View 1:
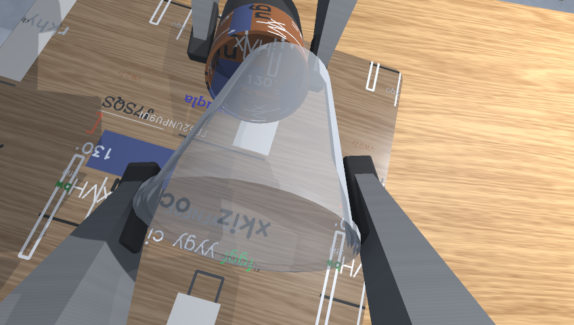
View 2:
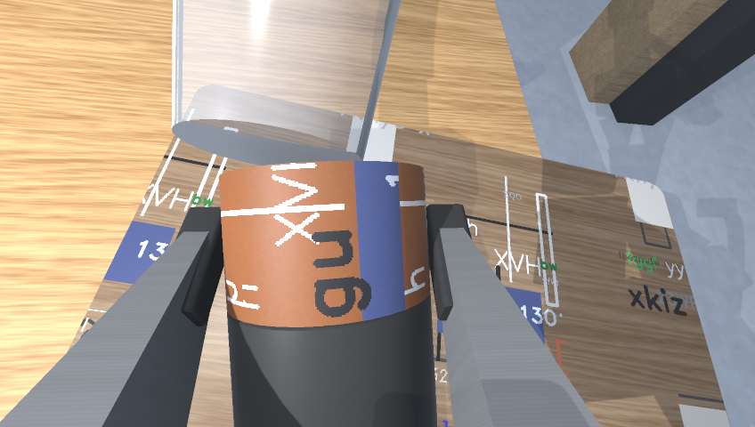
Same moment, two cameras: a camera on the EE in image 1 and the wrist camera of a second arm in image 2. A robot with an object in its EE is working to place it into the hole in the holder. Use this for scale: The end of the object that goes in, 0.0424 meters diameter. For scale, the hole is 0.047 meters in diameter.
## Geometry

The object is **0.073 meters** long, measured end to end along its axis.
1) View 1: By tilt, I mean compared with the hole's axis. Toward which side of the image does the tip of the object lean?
Right
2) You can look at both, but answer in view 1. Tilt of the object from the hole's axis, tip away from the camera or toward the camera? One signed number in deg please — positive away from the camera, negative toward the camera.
-3
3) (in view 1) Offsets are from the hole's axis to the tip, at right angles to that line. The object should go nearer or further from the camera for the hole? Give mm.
Further, 2.4 mm.
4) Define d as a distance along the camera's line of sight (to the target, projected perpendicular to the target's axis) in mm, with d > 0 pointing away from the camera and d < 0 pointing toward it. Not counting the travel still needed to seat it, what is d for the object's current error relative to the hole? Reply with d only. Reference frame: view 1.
-2.4
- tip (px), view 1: (284, 87)
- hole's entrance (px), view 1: (258, 84)
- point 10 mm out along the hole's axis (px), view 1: (257, 96)
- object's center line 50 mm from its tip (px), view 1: (263, 175)
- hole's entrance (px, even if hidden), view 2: (326, 175)
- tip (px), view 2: (274, 152)
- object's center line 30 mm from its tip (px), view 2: (290, 33)
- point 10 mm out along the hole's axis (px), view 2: (323, 136)
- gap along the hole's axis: 5.7 mm
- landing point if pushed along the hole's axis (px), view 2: (276, 176)
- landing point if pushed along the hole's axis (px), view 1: (283, 80)
